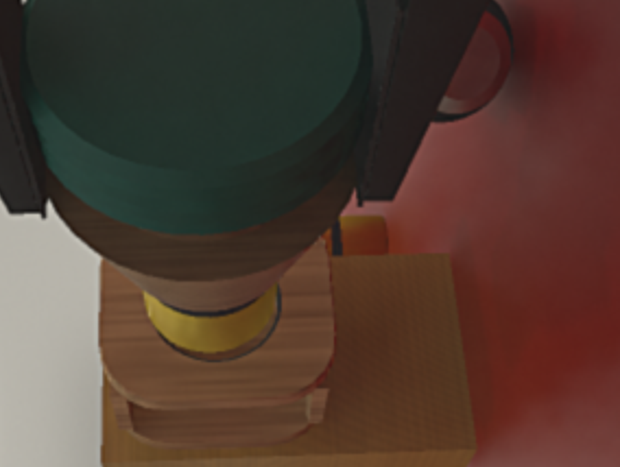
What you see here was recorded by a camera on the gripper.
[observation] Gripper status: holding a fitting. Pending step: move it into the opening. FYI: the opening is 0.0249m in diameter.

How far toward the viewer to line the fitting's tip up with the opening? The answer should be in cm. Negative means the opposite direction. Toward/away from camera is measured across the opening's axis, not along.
-0.7
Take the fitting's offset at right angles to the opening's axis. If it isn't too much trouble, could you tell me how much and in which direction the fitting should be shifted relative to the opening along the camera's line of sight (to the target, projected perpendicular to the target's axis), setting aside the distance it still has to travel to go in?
7 mm away from the camera
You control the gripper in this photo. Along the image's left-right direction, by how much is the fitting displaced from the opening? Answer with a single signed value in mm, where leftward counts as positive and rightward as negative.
+1 mm
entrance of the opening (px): x=215, y=301
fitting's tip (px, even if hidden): x=210, y=295
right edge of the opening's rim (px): x=277, y=299
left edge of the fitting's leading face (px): x=148, y=298
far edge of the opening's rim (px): x=213, y=248
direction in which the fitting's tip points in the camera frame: [0.00, 0.43, 0.90]
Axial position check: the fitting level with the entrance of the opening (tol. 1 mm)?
no
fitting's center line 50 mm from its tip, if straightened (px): x=202, y=127
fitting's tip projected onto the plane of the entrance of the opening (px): x=212, y=334
